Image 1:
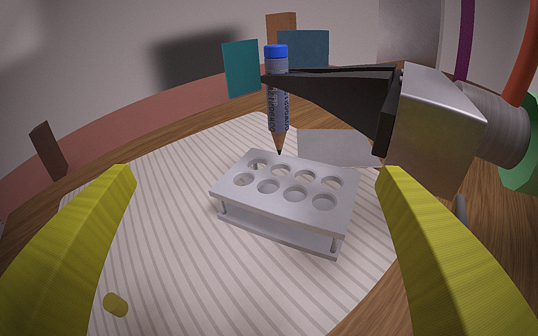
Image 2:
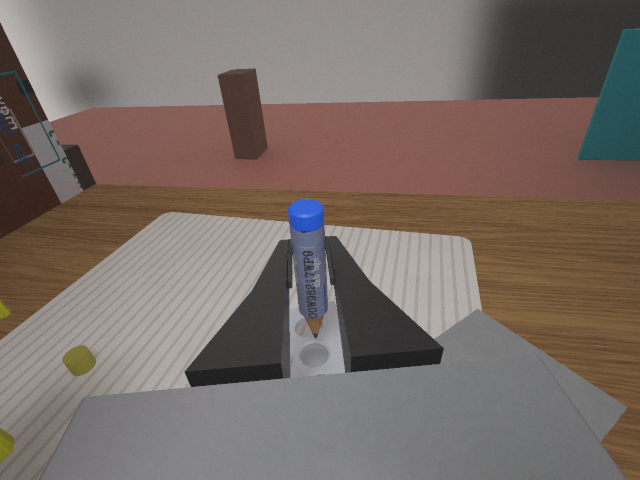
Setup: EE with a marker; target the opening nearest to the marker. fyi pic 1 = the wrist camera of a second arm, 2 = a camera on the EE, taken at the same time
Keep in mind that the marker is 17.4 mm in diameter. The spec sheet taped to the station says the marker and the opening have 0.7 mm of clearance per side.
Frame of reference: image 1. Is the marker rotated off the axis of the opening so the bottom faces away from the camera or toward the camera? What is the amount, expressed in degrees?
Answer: Toward, 1 deg

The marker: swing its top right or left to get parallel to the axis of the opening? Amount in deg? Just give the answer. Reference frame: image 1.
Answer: Left, 1 deg

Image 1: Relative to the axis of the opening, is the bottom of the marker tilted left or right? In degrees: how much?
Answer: Left, 1 deg

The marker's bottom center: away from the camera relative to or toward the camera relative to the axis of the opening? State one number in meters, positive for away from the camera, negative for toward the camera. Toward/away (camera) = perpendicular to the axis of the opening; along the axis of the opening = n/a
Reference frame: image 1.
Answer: 0.0024
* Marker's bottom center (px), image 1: (279, 154)
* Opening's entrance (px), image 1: (279, 168)
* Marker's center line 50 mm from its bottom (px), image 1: (277, 100)
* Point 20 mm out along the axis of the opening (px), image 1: (278, 150)
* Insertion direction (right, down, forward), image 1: [0.06, 0.80, 0.59]
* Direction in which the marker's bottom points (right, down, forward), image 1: [0.04, 0.81, 0.58]
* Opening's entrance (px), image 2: (314, 353)
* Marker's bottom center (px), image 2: (315, 337)
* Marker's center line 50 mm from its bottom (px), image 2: (311, 276)
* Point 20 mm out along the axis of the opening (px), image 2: (311, 332)
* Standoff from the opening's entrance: 0.0140 m
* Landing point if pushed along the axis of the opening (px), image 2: (317, 351)
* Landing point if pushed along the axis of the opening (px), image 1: (280, 167)

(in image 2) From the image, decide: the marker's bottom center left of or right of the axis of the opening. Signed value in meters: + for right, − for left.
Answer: 0.0023

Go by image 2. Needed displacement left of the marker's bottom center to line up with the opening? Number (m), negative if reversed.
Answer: 0.0023
